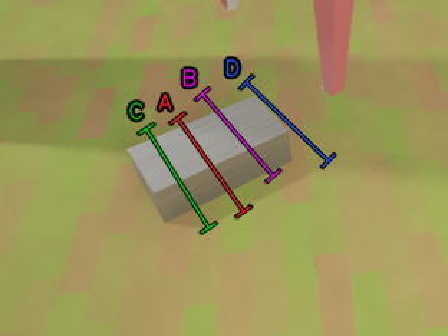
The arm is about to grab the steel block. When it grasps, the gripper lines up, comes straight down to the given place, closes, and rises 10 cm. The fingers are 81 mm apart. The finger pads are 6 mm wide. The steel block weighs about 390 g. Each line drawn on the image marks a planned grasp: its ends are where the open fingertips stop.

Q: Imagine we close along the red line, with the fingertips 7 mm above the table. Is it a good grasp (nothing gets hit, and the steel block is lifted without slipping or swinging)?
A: Yes.
